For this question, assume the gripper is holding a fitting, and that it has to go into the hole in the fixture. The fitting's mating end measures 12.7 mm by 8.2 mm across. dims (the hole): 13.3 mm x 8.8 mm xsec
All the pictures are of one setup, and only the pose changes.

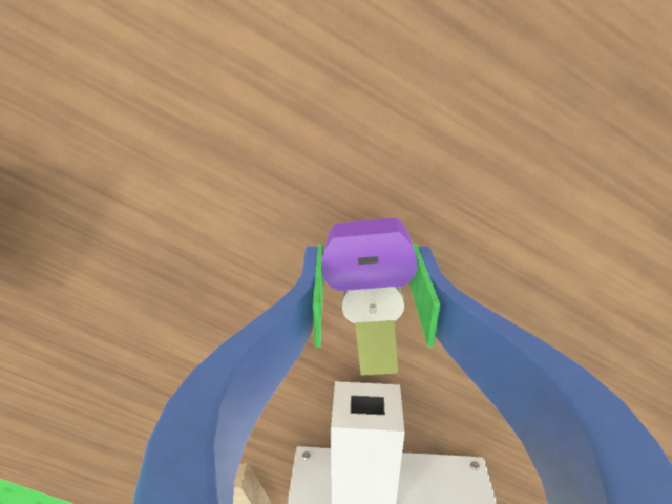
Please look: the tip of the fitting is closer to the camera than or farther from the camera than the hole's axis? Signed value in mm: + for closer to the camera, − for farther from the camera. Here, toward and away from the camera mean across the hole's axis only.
3
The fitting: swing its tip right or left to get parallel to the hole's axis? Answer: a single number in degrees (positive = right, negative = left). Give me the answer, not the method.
-7.5
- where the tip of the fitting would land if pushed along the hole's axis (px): (376, 412)

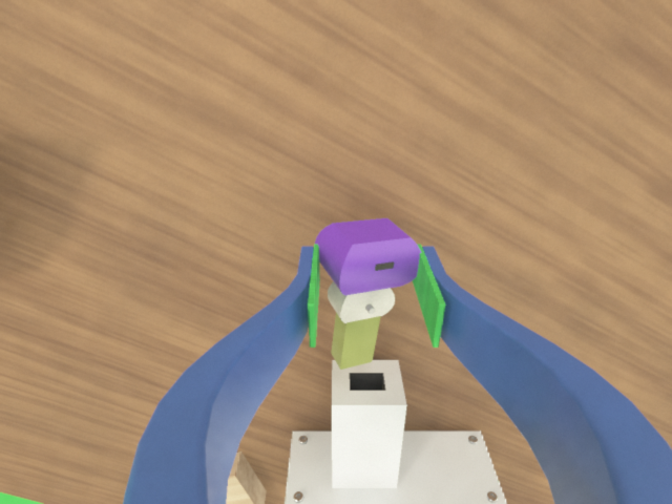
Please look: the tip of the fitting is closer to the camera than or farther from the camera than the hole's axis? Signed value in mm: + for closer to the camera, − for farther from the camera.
1
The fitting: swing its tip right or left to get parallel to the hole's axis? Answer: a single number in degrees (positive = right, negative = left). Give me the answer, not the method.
5.6
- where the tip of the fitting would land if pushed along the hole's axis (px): (350, 381)

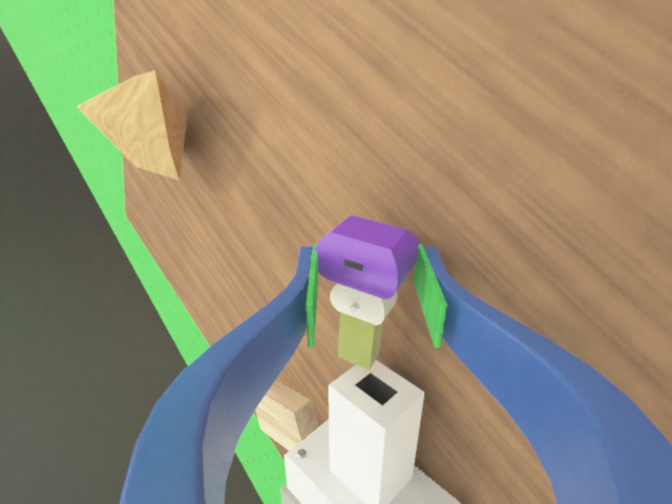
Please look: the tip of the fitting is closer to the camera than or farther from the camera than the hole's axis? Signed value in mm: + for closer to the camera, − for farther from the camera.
-6
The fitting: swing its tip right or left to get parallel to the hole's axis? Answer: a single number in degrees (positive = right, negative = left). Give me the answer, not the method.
2.3
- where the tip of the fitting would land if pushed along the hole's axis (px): (357, 374)

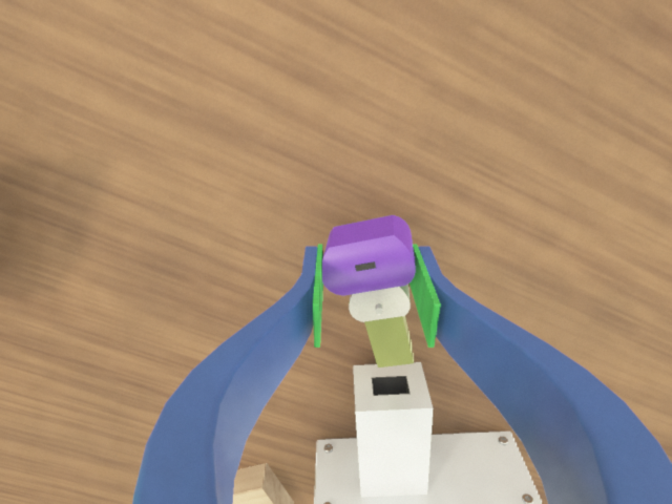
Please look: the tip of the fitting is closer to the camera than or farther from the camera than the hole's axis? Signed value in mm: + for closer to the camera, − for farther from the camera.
-2
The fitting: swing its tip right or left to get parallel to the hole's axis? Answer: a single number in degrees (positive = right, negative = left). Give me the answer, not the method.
-11.3
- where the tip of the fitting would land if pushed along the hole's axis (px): (395, 380)

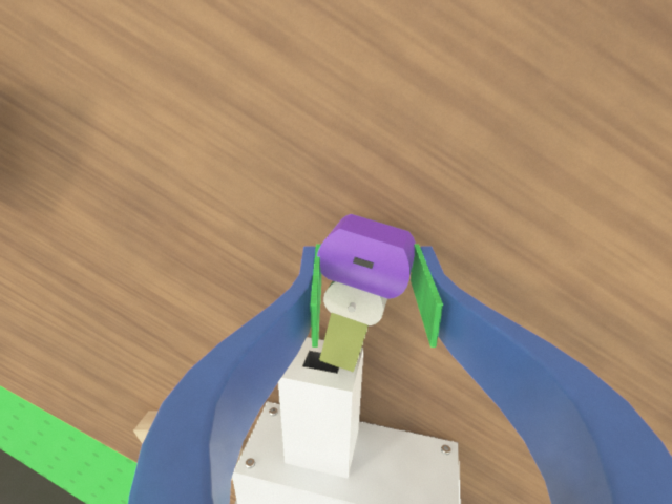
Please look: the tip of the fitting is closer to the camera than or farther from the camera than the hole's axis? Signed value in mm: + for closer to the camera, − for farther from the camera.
2
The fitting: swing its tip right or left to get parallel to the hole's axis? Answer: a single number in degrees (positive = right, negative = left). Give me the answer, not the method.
11.1
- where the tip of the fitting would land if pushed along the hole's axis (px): (339, 365)

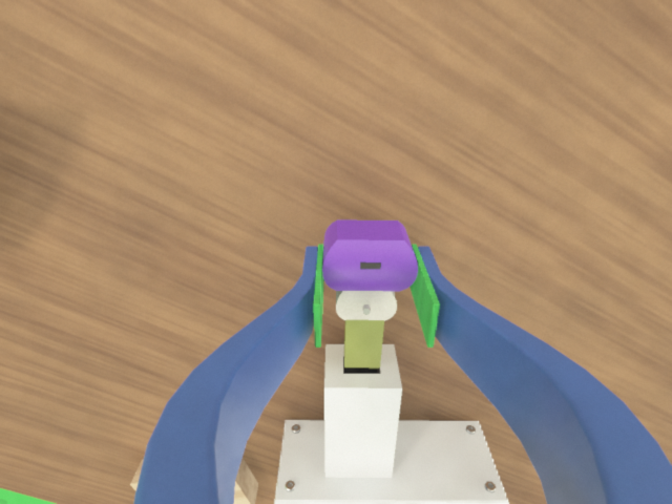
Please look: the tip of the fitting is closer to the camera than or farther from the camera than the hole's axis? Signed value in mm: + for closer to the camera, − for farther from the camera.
0
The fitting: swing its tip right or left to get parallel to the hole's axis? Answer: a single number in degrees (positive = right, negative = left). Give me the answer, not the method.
0.4
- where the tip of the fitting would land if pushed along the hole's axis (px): (361, 365)

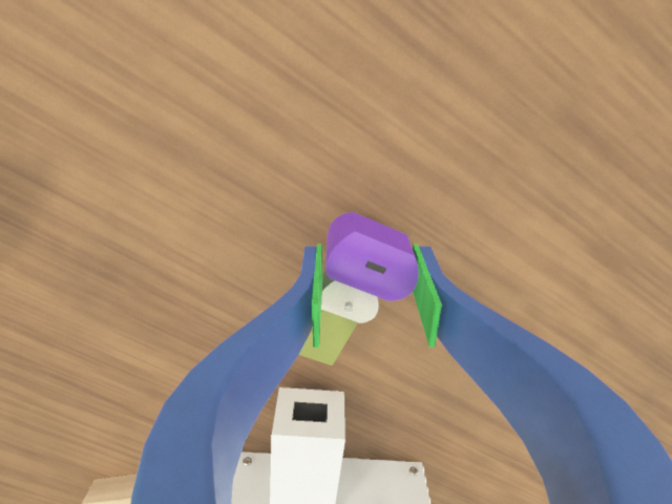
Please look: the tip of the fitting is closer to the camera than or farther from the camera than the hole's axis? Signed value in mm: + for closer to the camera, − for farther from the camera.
-3
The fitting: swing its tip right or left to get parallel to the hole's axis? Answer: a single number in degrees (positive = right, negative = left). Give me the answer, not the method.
19.0
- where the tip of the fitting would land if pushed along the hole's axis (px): (311, 406)

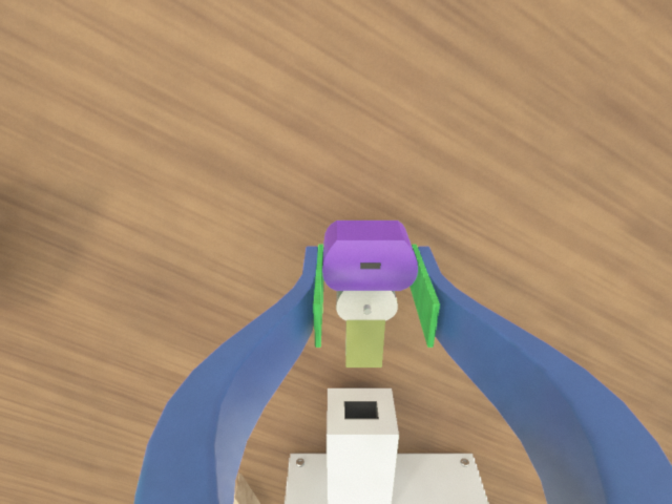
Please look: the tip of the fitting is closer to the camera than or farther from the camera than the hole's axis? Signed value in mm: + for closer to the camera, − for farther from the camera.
0
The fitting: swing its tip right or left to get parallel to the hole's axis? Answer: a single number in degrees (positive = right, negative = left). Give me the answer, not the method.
0.0
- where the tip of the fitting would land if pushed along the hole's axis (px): (361, 410)
